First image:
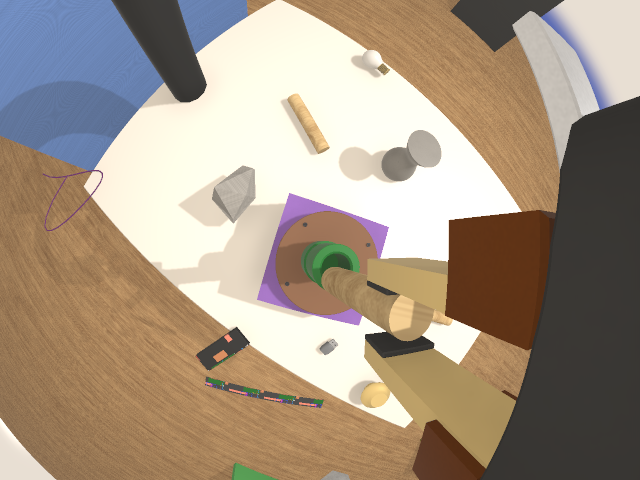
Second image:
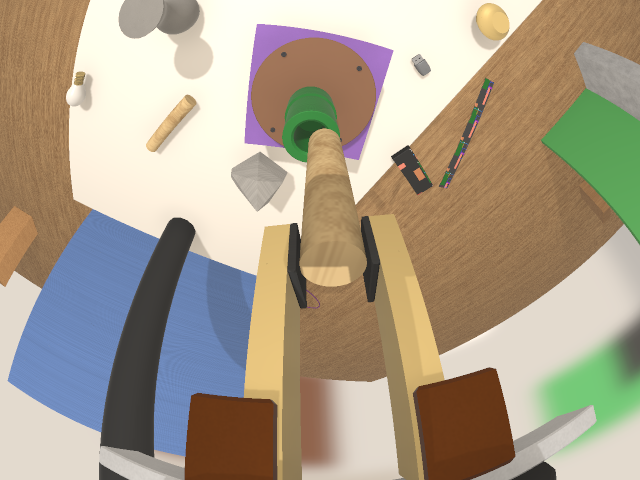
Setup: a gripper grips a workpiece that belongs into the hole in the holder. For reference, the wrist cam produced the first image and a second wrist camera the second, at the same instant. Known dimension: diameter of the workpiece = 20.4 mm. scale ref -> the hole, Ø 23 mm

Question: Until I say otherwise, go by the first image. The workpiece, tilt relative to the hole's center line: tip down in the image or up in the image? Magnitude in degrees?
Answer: Down, 1°
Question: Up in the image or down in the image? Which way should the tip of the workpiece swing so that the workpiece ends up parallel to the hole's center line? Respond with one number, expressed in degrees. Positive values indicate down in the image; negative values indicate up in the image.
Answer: -1
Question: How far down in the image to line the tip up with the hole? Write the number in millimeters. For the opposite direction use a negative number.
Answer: -8
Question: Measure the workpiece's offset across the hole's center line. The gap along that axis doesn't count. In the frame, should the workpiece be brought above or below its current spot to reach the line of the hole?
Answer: Above
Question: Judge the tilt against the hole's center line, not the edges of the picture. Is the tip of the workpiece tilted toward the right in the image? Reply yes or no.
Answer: no
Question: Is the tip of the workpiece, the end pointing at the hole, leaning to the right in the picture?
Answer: No
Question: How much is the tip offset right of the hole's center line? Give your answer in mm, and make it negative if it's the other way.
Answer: -3
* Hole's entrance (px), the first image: (336, 268)
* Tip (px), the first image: (334, 280)
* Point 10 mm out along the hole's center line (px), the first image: (339, 269)
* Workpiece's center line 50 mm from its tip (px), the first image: (359, 291)
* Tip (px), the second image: (324, 143)
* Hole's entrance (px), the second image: (311, 138)
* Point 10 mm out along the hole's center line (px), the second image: (311, 144)
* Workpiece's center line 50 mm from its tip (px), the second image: (327, 180)
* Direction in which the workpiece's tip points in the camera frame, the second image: [-0.01, -0.67, 0.74]
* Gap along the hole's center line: 5 mm
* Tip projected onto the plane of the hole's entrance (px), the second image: (324, 140)
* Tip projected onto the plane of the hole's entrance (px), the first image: (333, 279)
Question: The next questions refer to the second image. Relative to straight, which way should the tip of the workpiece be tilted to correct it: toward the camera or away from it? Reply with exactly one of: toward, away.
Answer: toward
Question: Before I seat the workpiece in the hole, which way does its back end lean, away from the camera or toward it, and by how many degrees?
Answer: Toward the camera, by 4 degrees.
